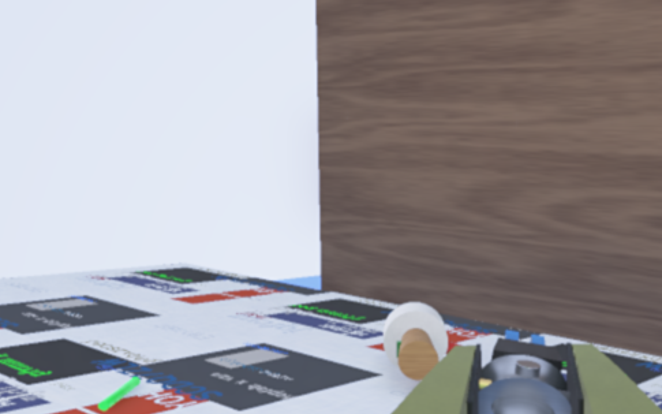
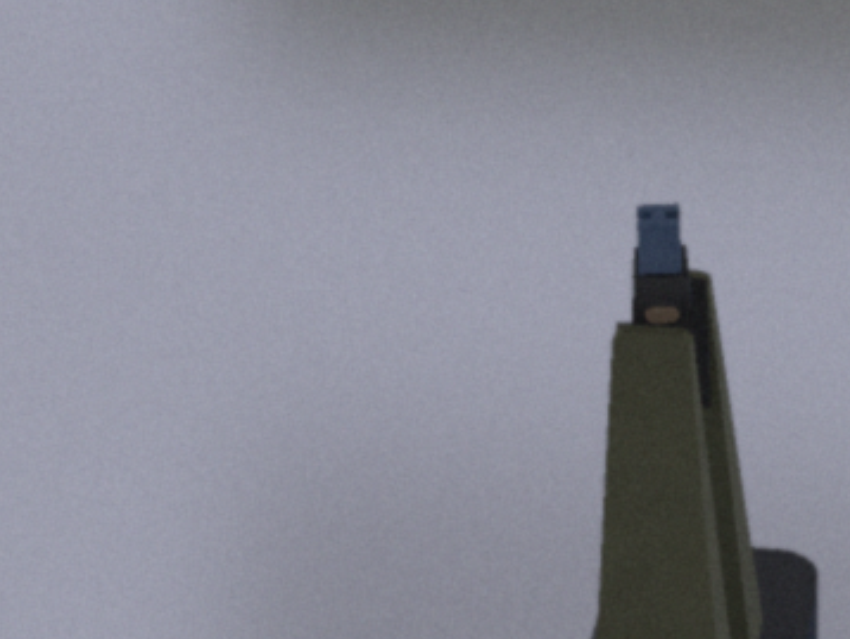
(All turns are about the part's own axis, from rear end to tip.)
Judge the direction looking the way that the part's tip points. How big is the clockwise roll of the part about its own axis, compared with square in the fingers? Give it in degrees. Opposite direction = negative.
11

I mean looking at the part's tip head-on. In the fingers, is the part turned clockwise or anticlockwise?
anticlockwise

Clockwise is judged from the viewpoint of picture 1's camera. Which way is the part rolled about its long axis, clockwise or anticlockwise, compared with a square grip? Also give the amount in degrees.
11° clockwise

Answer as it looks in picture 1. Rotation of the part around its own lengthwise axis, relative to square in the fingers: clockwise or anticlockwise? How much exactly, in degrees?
11° clockwise
